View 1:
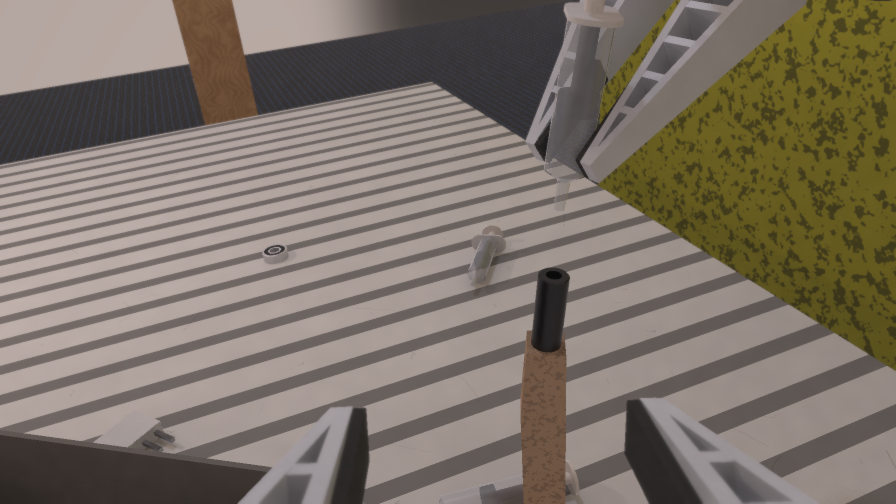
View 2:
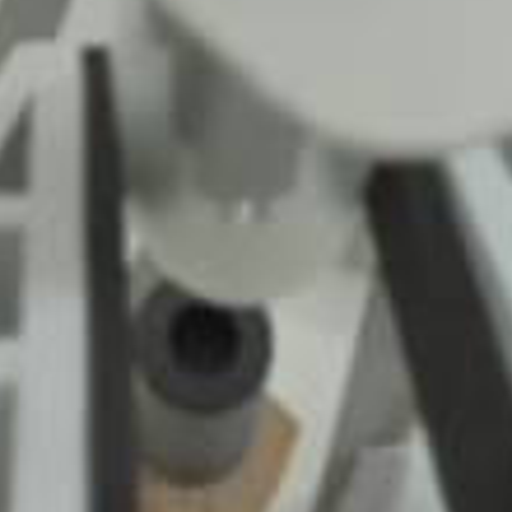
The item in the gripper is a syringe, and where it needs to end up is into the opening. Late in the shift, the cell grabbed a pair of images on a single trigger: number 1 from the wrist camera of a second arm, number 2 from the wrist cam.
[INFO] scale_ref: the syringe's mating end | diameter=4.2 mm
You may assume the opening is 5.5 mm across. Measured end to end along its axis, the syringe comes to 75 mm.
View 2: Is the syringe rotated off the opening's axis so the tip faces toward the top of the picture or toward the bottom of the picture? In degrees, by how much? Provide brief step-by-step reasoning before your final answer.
Tip at (236, 241)
30 mm back along its center line: (249, 87)
If it were straight, that would be at (268, 61)
The difference has a component of 25.7 px toward the bottom of the picture
At about 19.3 px/mm, that's 25.7 / 19.3 = 1.3 mm
Its rear end leans asin(1.3 / 30) = 2° that way, so its tip points toward the top of the picture
So: 2 degrees up

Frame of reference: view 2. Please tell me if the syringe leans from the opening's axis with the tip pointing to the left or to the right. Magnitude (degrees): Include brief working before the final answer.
Tip at (236, 241)
30 mm back along its center line: (249, 87)
If it were straight, that would be at (268, 61)
The difference has a component of 19.9 px to the left
At about 20.13 px/mm, that's 19.9 / 20.13 = 1.0 mm
Its rear end leans asin(1.0 / 30) = 2° that way, so its tip points to the right
So: 2 degrees right
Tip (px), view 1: (558, 208)
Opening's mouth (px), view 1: (553, 275)
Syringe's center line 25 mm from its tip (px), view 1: (572, 133)
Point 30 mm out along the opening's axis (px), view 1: (563, 192)
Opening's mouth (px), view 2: (203, 337)
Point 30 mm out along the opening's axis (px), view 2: (222, 210)
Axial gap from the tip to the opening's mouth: 24.0 mm
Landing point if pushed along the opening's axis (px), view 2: (219, 339)
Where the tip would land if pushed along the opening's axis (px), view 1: (551, 273)
